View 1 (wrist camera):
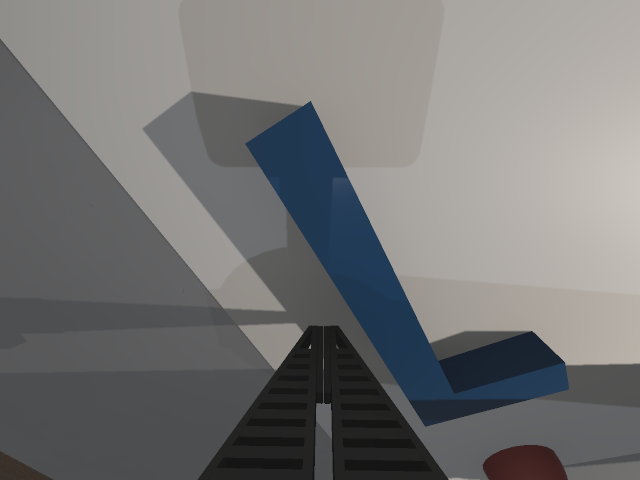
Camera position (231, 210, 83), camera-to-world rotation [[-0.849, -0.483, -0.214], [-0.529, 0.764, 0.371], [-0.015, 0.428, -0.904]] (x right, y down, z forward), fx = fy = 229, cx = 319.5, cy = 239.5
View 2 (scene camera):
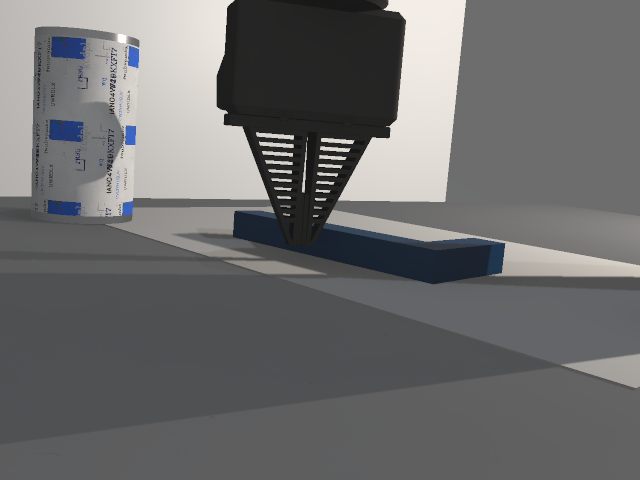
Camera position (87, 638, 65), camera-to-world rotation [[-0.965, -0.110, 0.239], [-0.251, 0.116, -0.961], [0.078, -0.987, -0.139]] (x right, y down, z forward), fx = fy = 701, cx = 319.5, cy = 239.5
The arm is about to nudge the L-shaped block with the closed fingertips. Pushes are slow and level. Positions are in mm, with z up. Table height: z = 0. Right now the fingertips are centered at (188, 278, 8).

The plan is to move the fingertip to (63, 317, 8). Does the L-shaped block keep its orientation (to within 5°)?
Yes
